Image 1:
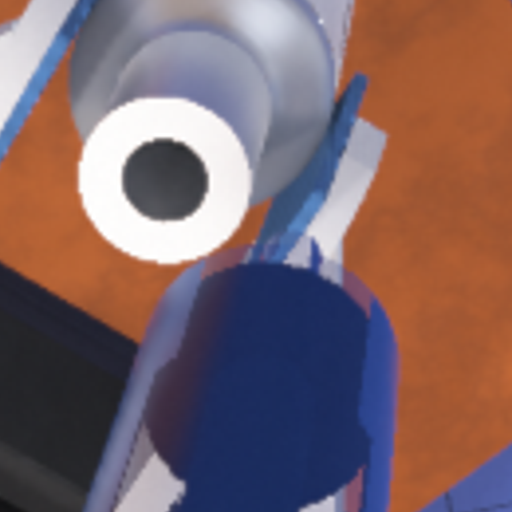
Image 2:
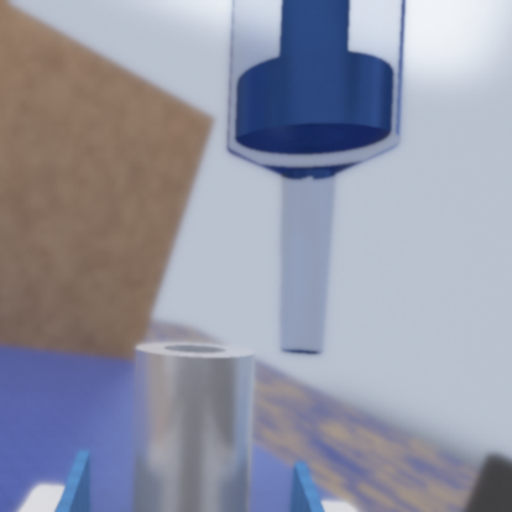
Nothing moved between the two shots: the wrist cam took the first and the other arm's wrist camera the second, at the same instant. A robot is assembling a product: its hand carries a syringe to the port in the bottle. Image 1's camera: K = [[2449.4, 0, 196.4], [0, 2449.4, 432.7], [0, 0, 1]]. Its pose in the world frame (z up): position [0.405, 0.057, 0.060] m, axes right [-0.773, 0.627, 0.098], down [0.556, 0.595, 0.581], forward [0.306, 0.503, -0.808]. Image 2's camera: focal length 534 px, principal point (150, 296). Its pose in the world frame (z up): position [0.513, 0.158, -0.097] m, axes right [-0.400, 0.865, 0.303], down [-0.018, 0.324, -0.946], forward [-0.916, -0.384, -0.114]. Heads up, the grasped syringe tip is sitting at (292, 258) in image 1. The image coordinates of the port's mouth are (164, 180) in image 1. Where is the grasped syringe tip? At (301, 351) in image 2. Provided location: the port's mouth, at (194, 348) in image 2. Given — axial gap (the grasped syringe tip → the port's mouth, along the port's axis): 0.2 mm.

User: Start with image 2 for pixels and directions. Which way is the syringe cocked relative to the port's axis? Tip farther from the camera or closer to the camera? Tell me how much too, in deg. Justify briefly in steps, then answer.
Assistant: Tip at (301, 351)
30 mm back along its center line: (312, 81)
If it were straight, that would be at (312, 81)
The difference has a component of 0.0 px farther from the camera
At about 3.57 px/mm, that's 0.0 / 3.57 = 0.0 mm
Its rear end leans asin(0.0 / 30) = 0° that way
Final answer: 0°
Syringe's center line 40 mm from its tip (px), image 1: (249, 466)
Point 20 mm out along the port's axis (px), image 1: (131, 266)
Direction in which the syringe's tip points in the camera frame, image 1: [0.11, -0.40, 0.91]
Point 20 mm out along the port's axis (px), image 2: (201, 171)
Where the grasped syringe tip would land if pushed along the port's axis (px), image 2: (301, 353)
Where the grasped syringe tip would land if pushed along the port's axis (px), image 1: (292, 257)
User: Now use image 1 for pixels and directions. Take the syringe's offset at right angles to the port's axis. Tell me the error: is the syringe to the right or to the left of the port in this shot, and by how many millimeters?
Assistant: To the right, 11.4 millimeters
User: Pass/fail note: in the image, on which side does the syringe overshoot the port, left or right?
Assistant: Right
